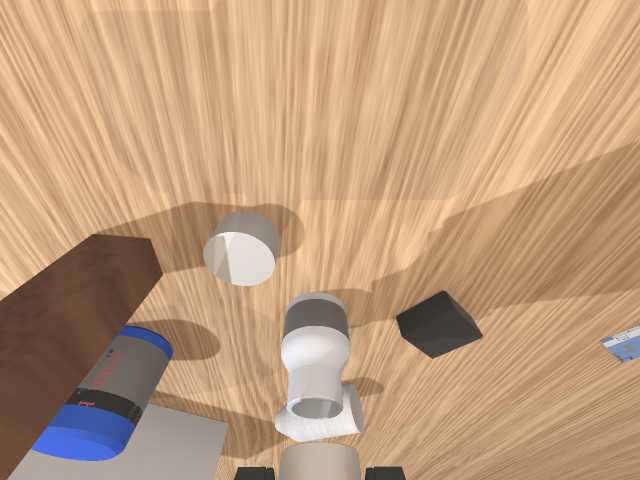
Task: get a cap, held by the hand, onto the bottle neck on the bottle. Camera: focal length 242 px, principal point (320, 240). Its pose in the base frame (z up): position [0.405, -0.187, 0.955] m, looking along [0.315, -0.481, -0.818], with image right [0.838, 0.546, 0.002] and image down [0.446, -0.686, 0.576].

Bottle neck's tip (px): (314, 409)
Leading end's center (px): (319, 454)
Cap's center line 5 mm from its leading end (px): (319, 476)
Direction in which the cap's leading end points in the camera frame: [0.00, -0.57, 0.82]
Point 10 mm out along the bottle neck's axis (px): (314, 445)
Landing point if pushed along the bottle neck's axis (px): (319, 408)
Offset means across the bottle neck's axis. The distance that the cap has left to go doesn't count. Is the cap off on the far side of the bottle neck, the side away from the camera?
No
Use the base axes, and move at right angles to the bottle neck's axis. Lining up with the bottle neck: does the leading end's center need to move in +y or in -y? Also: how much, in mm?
2.1 mm -y
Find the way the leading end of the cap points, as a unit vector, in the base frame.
[0.00, 0.00, -1.00]
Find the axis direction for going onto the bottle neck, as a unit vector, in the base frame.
[0.00, 0.00, -1.00]
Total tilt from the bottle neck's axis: 0°
